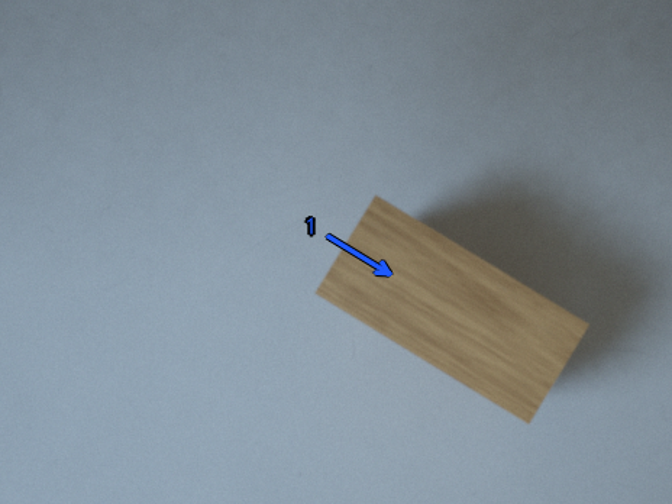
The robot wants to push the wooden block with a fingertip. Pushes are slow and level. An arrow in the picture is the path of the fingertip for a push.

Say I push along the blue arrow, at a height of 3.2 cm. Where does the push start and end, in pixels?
From [328, 236] to [389, 273]

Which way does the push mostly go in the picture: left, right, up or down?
right

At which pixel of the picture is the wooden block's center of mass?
[451, 311]

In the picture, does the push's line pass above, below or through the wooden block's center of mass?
Through it

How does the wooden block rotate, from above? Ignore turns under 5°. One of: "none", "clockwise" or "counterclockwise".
none
